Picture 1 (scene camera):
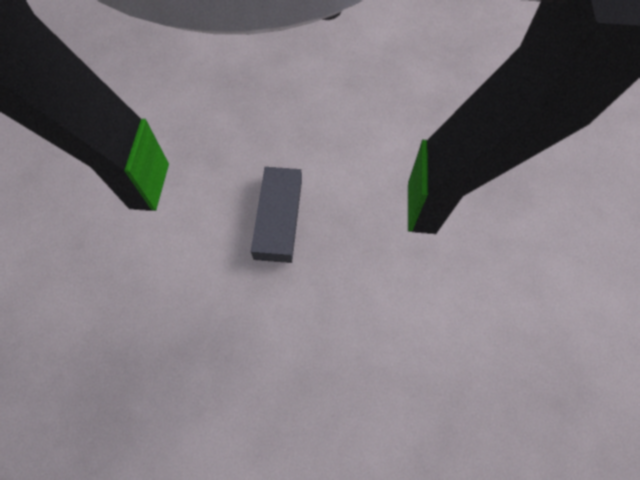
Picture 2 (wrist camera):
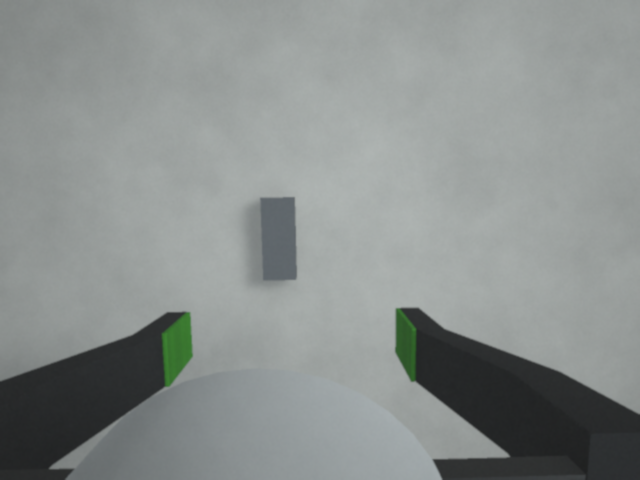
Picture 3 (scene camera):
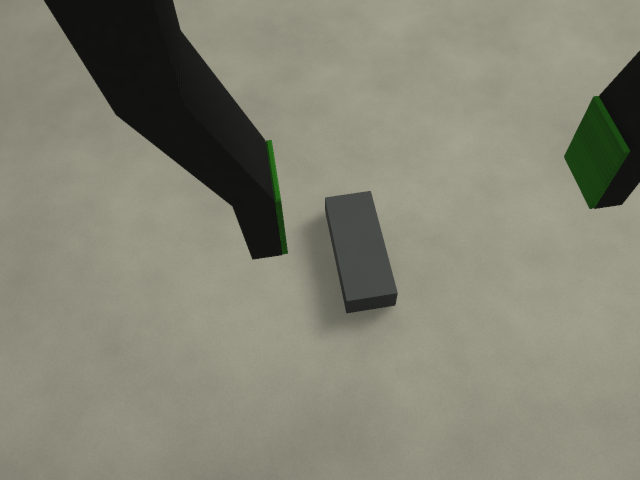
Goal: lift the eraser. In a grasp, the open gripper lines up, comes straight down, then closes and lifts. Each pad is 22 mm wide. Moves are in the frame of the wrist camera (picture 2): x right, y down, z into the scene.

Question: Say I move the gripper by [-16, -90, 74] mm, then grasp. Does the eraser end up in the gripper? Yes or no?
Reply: No

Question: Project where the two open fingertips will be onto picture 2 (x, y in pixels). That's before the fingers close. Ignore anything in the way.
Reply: [207, 173] and [348, 171]
